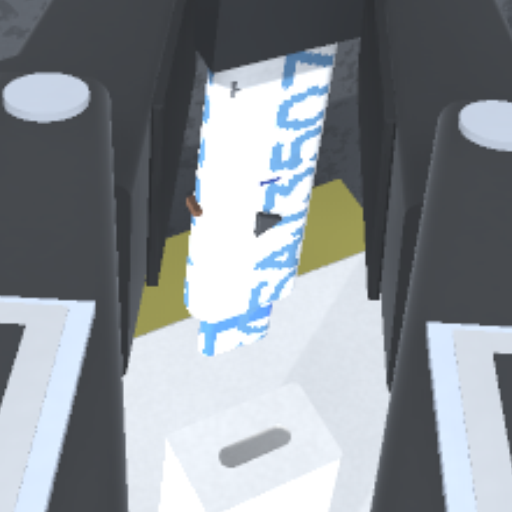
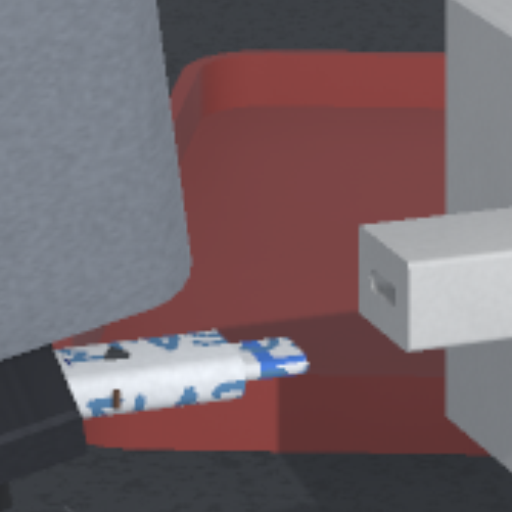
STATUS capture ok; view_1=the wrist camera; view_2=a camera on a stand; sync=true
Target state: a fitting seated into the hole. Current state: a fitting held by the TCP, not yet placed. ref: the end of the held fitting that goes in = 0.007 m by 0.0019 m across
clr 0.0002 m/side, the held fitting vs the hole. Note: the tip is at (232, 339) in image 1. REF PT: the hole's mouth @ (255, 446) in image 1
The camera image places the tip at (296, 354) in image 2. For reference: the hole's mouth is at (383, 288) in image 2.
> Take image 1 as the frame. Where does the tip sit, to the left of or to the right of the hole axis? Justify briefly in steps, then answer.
Tip at (232, 339), hole at (255, 446)
Gap along the axis ≈ 9.2 mm
Pushed straight in, it lands at (224, 400)
Its miss has a component of 37.6 px left
Scale that way ≈ 10.48 px/mm
Offset = 37.6 / 10.48 = 3.6 mm
Final answer: left
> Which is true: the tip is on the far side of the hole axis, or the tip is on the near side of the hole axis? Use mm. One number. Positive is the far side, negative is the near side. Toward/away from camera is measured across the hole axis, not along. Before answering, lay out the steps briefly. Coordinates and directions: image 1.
Image 1: tip at (232, 339), hole at (255, 446)
Image 2: tip at (296, 354), hole at (383, 288)
Let g be the gap along the axis, d the offset away from image 1's camera, and s the offset to the right in image 1
s ≈ -3.6 mm
In image 1 it looks 8.8 mm out along the axis: 0.56 g + 0.83 d + 0.02 s = 8.8
In image 2 it looks 9.2 mm out along the axis: 0.94 g + 0.27 d + 0.19 s = 9.2
Solving: g = 9.2 mm, d = 4.5 mm
Final answer: 4.5
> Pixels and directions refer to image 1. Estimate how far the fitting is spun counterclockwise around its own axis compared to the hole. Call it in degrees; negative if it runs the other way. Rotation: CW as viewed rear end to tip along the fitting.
-3
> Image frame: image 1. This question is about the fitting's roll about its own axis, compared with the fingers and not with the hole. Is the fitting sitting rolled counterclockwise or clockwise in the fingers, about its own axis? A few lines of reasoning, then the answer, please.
Across its tip, its midline runs from (198, 351) to (266, 328)
Square in the fingers, that would run from (195, 336) to (269, 343)
So it's rolled about 29° counterclockwise
Final answer: counterclockwise
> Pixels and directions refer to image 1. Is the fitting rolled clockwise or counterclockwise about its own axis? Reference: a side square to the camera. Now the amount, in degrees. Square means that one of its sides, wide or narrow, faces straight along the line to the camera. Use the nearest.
counterclockwise, 31°
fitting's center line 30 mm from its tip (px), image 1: (266, 104)
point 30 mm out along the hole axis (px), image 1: (291, 229)
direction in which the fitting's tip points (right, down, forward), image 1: [-0.12, 0.81, 0.57]
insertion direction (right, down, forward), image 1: [-0.12, 0.81, 0.57]
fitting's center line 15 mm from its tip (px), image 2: (150, 373)
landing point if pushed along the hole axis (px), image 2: (384, 343)
